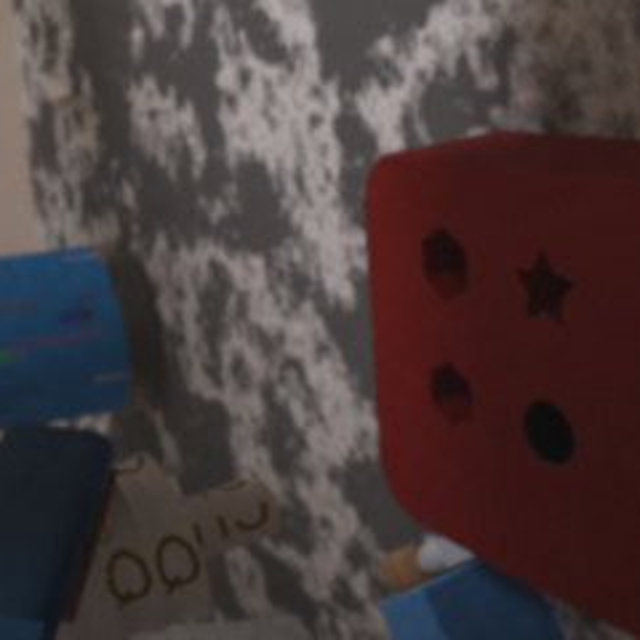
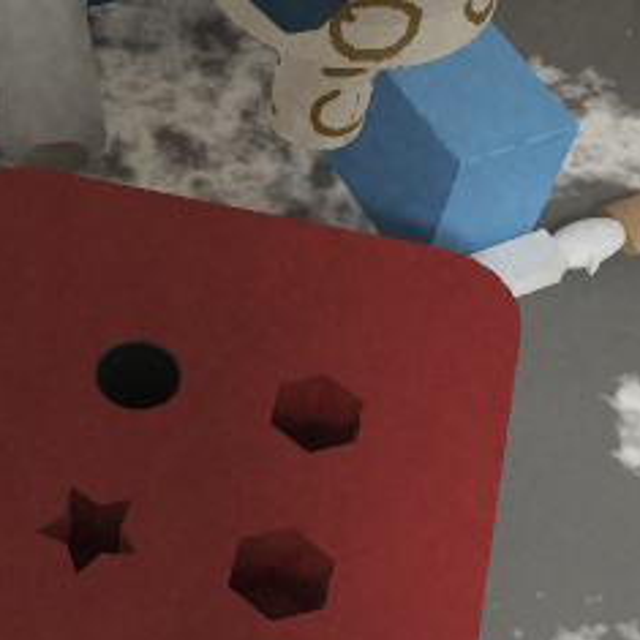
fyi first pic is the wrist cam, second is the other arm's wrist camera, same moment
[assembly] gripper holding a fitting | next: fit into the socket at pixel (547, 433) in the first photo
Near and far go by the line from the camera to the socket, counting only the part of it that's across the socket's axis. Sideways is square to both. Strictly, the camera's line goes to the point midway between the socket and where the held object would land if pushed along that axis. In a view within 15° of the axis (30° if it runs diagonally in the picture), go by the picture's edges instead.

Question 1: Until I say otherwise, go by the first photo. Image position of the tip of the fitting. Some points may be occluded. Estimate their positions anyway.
(265, 505)

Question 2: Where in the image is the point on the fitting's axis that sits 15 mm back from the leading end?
(162, 538)

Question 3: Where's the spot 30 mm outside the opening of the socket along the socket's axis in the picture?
(373, 506)

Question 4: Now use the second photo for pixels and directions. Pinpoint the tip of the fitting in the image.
(314, 119)

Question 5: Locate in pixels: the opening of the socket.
(138, 373)

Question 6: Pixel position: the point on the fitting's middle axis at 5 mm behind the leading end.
(325, 71)

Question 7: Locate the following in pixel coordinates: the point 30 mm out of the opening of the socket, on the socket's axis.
(152, 181)

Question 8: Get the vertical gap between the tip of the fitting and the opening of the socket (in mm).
37.9

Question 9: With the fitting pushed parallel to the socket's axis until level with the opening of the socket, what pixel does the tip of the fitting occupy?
(258, 377)

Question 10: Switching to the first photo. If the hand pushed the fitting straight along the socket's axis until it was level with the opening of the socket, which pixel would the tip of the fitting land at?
(483, 426)

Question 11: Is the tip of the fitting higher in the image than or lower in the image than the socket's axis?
higher

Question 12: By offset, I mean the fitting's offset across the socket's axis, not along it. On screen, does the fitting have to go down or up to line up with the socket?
Down

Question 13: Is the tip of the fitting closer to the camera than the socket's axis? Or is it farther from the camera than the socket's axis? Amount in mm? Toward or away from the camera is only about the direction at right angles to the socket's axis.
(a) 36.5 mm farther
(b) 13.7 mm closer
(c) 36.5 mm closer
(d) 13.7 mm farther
d

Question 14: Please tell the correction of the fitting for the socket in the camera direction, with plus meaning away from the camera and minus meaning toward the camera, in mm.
-13.7 mm

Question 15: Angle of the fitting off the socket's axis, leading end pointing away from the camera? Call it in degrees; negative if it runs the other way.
-2

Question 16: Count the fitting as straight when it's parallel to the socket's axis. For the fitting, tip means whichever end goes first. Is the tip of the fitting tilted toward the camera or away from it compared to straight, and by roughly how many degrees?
Toward the camera, 2°
